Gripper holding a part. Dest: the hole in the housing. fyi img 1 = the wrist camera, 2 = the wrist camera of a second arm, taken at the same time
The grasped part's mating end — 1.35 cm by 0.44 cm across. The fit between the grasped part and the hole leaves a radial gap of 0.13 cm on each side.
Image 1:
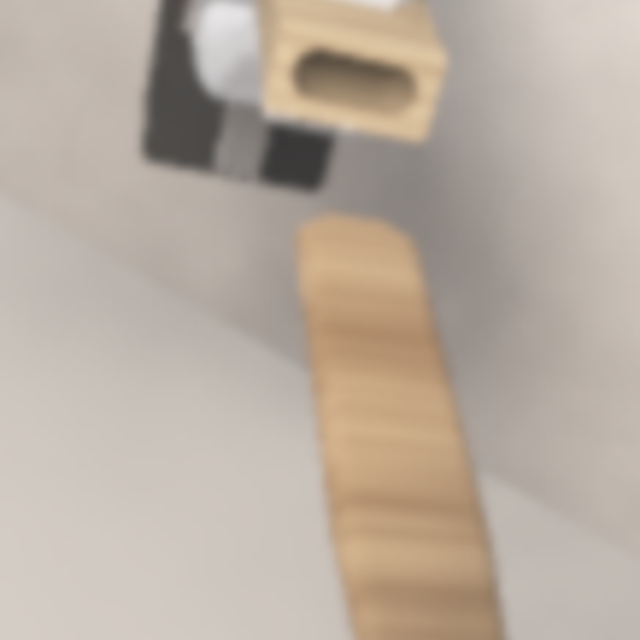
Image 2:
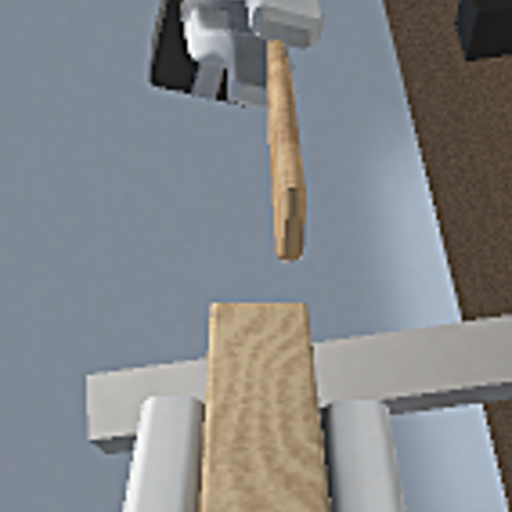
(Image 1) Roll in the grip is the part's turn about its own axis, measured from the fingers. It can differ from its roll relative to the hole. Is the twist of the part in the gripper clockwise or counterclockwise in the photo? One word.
clockwise

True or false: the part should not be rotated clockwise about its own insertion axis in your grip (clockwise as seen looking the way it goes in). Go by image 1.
True

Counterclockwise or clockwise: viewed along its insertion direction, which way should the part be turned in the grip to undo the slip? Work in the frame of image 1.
It should be turned counterclockwise in the grip.

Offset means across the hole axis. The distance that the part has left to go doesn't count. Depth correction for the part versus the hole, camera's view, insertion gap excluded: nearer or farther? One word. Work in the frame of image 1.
nearer

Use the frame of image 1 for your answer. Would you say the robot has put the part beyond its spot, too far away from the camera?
Yes

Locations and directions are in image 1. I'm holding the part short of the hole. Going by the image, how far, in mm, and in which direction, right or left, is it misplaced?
3.6 mm, left

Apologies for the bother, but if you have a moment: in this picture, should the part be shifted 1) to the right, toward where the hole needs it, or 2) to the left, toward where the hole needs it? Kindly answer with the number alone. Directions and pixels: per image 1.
1
